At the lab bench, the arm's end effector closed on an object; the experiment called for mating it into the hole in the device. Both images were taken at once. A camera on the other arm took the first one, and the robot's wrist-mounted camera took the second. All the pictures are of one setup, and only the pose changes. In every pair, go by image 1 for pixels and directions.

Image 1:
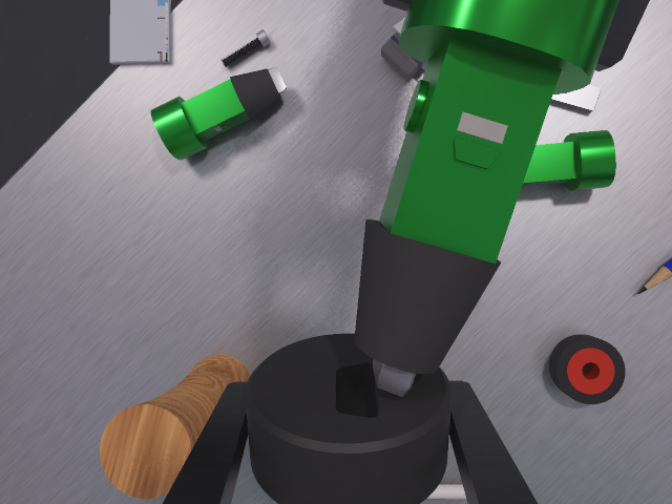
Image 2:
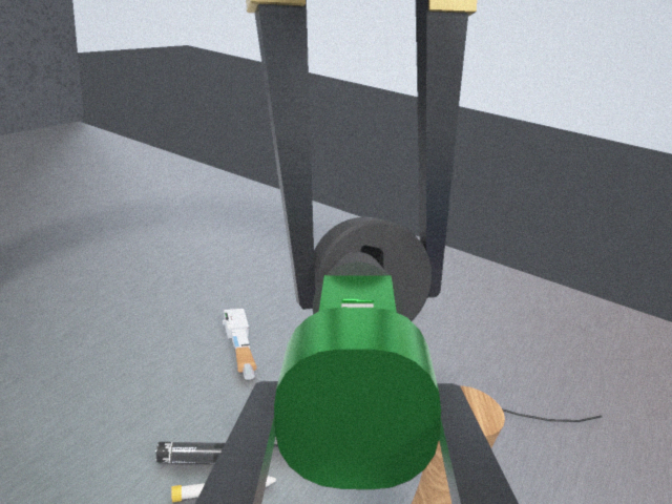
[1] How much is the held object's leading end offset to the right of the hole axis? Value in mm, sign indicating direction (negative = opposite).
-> 6
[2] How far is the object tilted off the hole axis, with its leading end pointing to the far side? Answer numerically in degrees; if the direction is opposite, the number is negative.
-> -12
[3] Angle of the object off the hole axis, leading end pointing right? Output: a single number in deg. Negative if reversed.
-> -16
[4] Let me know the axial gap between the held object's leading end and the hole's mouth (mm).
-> 2 mm

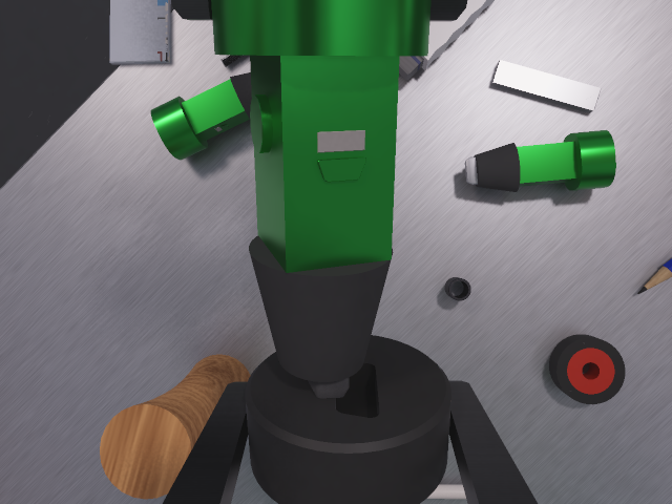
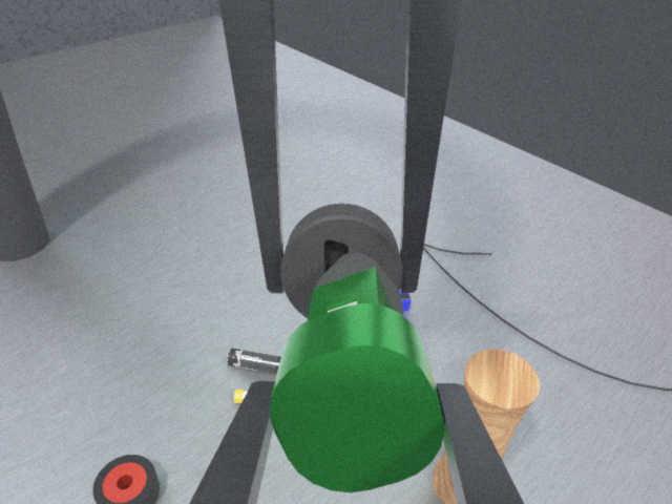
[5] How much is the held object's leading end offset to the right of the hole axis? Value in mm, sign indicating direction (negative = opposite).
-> -7
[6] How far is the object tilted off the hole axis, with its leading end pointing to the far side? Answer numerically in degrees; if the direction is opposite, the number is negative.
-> 0
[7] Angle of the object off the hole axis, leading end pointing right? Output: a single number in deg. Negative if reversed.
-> -1
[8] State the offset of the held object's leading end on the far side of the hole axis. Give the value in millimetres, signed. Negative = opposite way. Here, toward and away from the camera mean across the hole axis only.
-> 3
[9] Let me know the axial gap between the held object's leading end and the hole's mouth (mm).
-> 0 mm

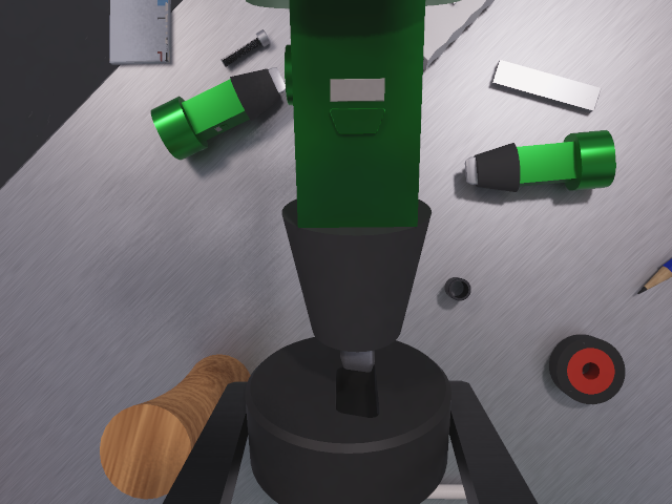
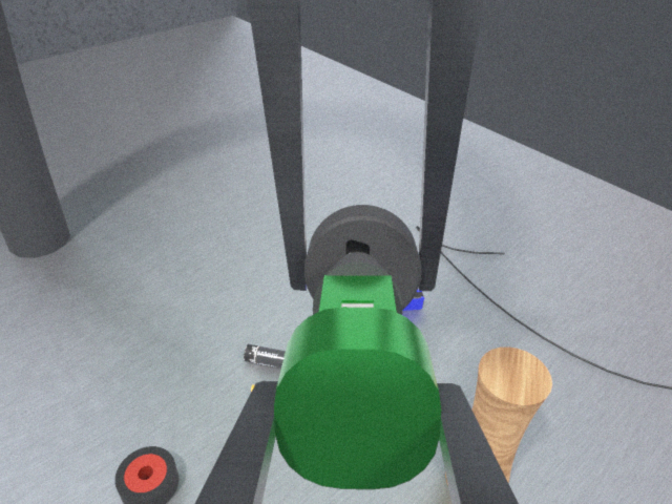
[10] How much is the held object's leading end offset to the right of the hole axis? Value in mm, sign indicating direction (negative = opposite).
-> 0
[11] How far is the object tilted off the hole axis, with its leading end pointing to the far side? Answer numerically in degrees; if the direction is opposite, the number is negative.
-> 0
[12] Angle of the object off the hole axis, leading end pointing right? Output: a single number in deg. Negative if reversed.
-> 0
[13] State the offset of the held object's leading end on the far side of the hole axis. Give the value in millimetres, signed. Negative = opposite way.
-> 0
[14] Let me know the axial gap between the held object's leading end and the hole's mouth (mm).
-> 8 mm

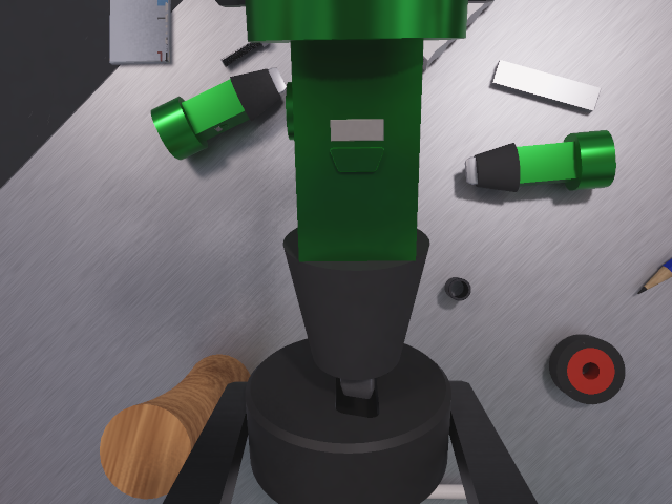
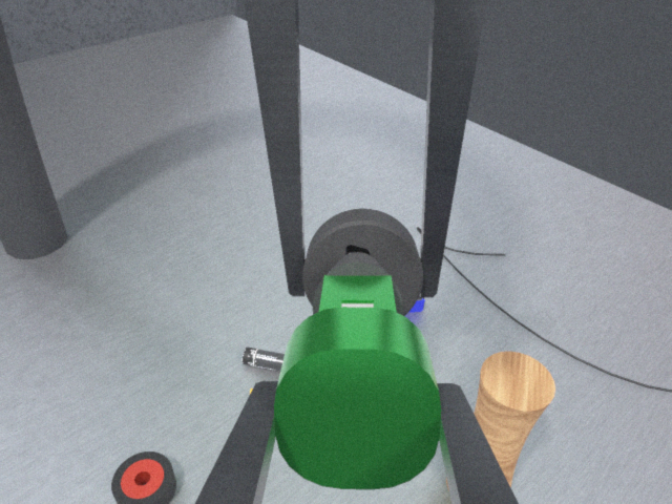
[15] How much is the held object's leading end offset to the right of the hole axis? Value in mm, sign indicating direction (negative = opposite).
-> 0
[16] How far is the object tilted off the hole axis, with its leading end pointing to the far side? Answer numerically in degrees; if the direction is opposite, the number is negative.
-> 0
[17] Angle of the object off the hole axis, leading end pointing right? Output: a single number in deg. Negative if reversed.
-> 0
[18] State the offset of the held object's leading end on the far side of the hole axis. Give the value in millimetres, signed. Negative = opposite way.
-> 0
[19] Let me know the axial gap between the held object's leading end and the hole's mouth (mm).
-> 2 mm

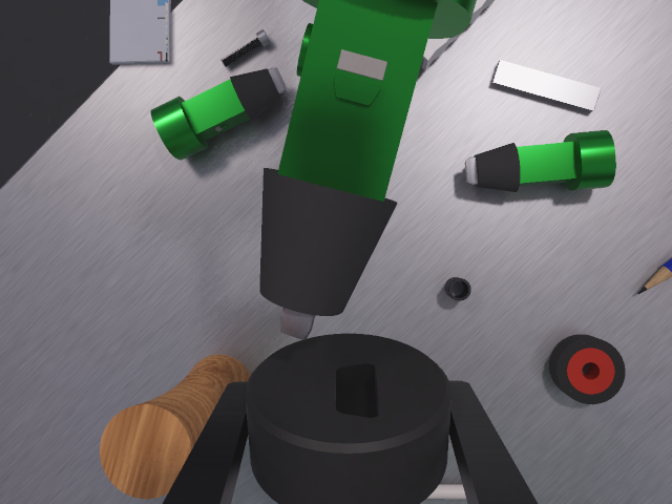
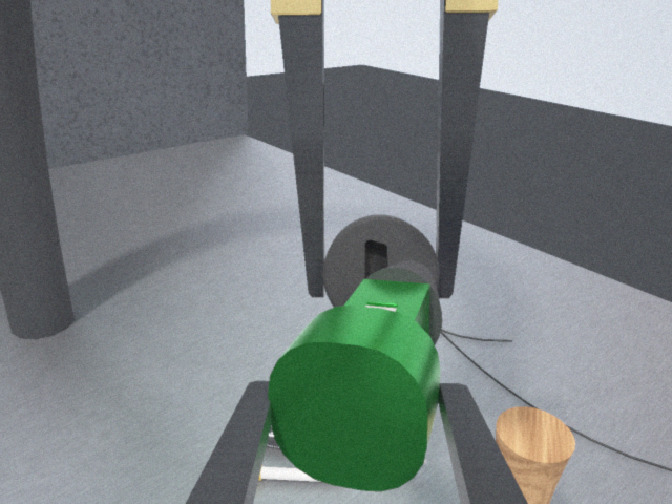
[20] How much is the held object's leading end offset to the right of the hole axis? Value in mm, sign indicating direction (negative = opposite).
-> -12
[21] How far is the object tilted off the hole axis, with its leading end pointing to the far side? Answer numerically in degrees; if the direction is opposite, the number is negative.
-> -10
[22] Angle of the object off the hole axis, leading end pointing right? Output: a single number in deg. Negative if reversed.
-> -16
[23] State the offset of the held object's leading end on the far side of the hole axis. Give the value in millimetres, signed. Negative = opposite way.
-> 4
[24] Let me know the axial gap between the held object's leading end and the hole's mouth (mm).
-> 11 mm

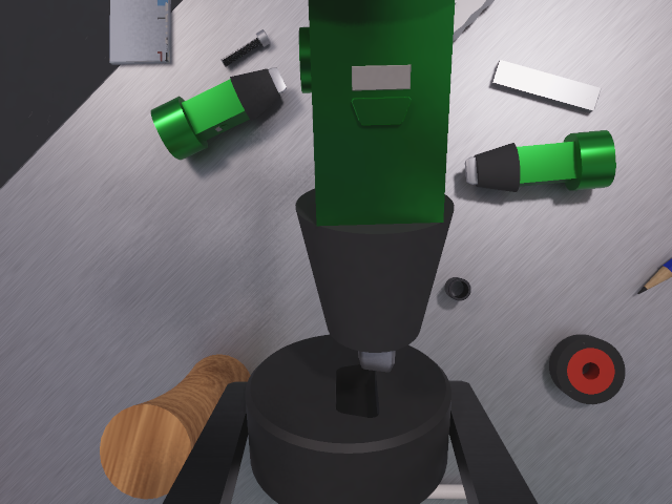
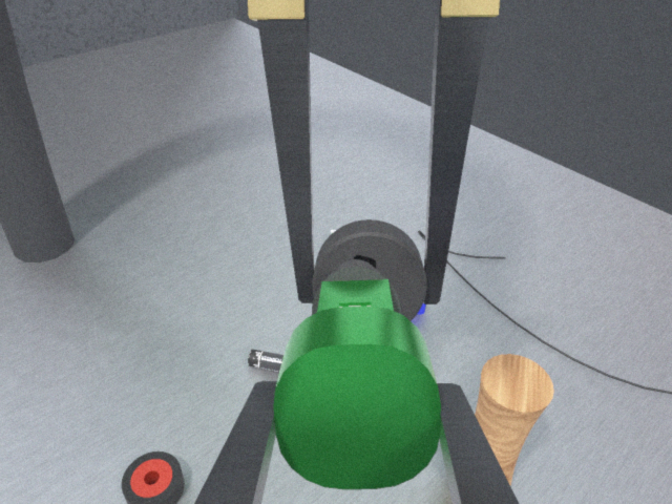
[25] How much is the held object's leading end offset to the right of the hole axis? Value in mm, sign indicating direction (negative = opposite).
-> 3
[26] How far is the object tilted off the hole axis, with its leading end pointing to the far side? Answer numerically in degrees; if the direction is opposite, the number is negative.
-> 2
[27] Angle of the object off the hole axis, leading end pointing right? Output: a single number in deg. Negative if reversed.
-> 0
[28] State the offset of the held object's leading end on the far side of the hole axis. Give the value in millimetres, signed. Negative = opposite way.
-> -3
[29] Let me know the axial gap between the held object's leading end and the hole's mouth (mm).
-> 10 mm
